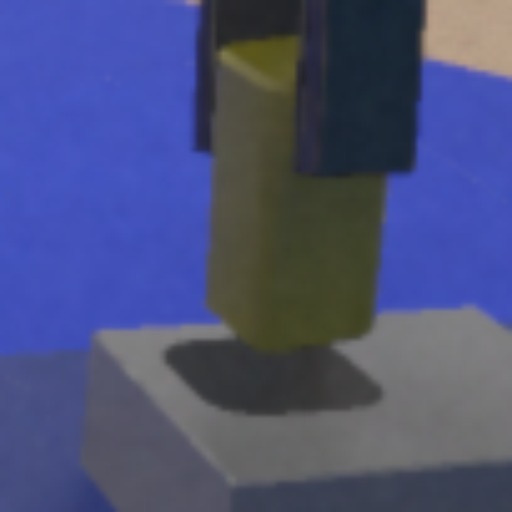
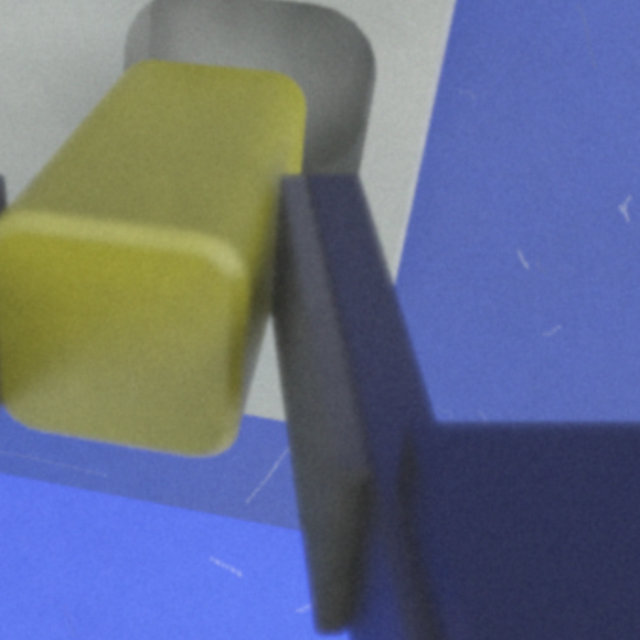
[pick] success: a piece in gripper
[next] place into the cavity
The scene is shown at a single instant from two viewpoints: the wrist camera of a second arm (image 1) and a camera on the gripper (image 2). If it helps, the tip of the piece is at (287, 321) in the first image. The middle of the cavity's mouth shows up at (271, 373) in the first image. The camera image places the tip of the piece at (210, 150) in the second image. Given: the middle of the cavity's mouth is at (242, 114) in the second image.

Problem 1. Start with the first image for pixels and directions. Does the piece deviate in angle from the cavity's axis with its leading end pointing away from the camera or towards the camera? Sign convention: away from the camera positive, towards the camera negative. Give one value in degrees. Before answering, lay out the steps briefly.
If it were straight, the piece would be seen about 70° from end-on
It's seen about 66° from end-on
Its back end leans 70 - 66 = 4° towards the camera, so its leading end points away from the camera
So: 4

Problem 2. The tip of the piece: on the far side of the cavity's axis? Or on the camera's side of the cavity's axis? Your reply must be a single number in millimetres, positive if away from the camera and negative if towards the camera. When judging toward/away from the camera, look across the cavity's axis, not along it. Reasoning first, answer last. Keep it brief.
The first image: leading end at (287, 321), cavity at (271, 373)
The second image: leading end at (210, 150), cavity at (242, 114)
Let g be the gap along the axis, d the offset away from the first image's camera, and s the offset to the right in the first image
s ≈ 1.3 mm
In the first image it looks 7.0 mm out along the axis: 0.93 g + 0.37 d = 7.0
In the second image it looks -2.1 mm across the axis (right is positive): 0.95 d - 0.3 s = -2.1
Solving: g = 8.2 mm, d = -1.8 mm
So: -1.8

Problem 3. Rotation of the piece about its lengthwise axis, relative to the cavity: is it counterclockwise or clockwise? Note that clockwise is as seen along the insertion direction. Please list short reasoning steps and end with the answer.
Across its leading end, its midline runs from (231, 330) to (342, 311)
Matched to the cavity, that would run from (230, 329) to (344, 313)
So it's rolled about 3° counterclockwise
So: Counterclockwise

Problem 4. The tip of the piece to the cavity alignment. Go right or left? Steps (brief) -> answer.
Leading end at (287, 321), cavity at (271, 373)
Gap along the axis ≈ 8.3 mm
Pushed straight in, it lands at (279, 379)
Its miss has a component of 9.6 px right
Scale that way ≈ 7.53 px/mm
Offset = 9.6 / 7.53 = 1.3 mm
So: Left

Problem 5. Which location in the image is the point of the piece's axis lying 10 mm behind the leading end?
(293, 250)

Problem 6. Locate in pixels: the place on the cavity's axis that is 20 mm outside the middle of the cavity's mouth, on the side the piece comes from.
(289, 230)

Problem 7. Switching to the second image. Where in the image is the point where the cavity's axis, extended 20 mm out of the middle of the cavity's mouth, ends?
(212, 211)

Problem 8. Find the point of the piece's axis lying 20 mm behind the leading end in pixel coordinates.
(162, 243)

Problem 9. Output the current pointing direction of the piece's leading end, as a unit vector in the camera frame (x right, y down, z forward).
[0.23, -0.43, 0.87]

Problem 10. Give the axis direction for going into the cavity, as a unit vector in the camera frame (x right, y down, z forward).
[0.19, -0.51, 0.84]

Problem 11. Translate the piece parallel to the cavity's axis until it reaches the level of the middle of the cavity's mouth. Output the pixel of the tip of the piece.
(222, 114)
